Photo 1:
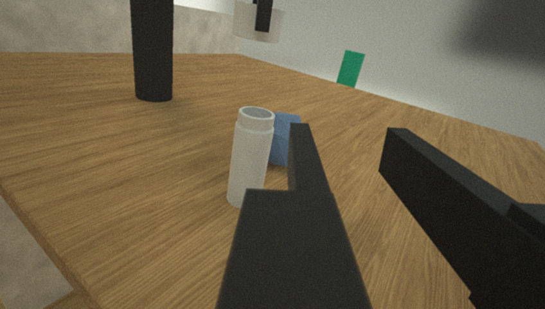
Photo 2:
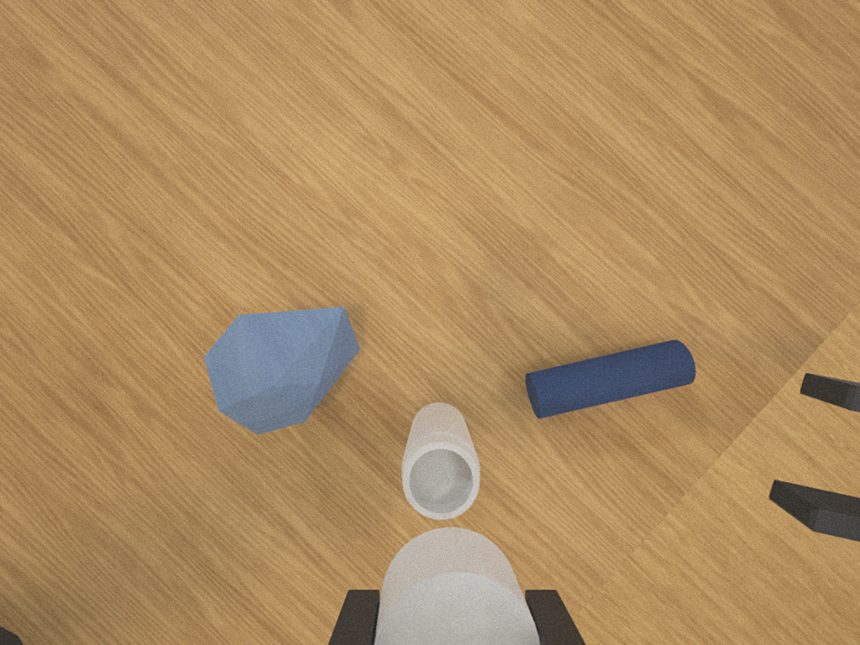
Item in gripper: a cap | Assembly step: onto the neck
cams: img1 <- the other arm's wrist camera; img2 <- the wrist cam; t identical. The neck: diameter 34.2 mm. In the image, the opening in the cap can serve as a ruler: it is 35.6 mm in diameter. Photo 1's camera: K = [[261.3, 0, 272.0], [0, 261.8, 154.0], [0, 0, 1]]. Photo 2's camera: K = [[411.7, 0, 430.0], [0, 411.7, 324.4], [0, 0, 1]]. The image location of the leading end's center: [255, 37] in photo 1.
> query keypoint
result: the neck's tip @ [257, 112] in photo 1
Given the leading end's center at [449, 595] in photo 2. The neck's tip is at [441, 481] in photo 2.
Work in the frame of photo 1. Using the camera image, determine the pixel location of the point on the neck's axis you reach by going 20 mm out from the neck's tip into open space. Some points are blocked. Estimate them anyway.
[260, 91]

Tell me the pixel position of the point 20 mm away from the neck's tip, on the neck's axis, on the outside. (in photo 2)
[441, 499]

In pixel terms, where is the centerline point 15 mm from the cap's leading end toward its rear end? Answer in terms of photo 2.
[454, 633]

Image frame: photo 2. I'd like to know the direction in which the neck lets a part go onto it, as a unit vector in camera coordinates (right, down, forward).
[0.01, 0.03, 1.00]

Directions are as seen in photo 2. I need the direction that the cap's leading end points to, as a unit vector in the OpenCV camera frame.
[-0.03, 0.03, 1.00]

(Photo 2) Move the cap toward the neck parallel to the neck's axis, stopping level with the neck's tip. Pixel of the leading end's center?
[444, 505]

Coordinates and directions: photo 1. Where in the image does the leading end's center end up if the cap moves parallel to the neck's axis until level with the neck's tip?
[245, 111]

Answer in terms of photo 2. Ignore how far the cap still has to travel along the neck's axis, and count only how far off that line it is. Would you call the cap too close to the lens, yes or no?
No

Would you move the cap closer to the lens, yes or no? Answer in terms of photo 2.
Yes

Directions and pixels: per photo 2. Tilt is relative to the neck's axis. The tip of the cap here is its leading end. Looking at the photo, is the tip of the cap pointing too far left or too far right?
It's pointing too far left.
